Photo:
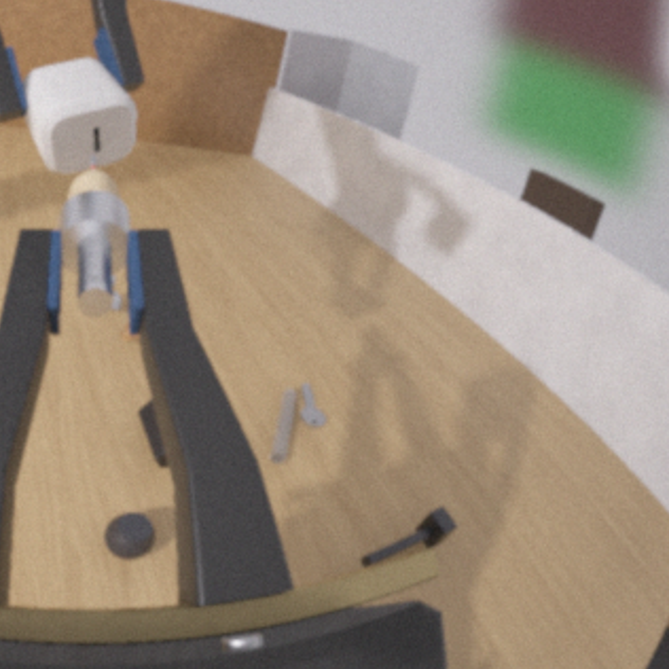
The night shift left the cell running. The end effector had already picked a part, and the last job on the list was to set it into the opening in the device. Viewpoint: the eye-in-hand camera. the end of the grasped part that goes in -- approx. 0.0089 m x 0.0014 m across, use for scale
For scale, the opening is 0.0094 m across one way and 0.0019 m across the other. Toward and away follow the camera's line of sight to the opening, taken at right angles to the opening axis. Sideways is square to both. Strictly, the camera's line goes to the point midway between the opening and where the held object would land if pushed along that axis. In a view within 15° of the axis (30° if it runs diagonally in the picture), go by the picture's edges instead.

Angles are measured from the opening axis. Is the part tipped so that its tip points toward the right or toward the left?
Its tip points toward the right.
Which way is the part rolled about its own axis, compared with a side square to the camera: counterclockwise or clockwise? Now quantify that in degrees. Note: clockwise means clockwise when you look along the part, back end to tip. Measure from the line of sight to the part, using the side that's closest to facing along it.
1 deg clockwise
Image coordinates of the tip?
(93, 166)
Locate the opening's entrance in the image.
(96, 139)
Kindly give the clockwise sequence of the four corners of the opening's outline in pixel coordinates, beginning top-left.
(93, 128), (99, 126), (100, 151), (94, 152)
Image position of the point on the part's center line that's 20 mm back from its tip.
(94, 217)
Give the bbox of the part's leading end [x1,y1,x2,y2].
[90, 155, 95, 177]
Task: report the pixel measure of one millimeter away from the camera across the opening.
2.5
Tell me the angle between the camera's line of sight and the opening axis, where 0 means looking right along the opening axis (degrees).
41
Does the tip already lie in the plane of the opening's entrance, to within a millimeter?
No
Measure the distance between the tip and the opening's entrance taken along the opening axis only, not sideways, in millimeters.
10.3
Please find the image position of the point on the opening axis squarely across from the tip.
(109, 159)
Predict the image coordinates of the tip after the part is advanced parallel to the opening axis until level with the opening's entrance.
(81, 146)
